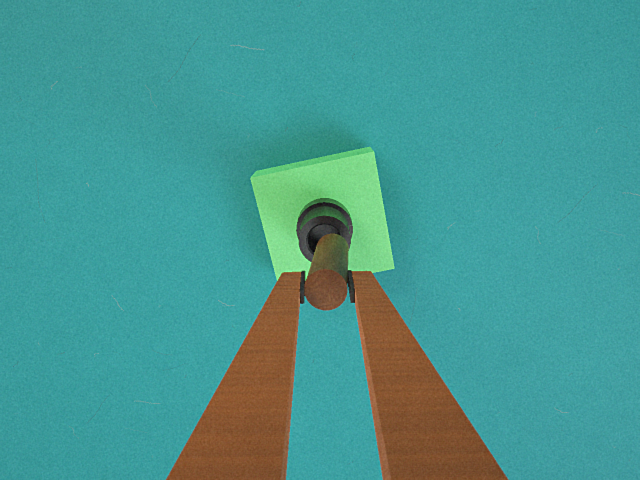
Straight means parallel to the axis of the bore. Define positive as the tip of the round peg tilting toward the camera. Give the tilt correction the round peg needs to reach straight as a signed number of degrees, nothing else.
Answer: 5

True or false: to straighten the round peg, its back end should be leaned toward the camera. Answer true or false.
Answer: false

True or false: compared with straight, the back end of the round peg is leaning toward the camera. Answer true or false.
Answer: true

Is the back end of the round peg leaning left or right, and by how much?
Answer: Left, 3°

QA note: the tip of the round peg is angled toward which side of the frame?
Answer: Right

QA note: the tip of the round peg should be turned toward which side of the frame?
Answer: Left

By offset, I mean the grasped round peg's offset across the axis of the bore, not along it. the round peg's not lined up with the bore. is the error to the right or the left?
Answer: to the right

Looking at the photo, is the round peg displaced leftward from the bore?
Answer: No

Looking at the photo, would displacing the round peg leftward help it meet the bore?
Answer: Yes
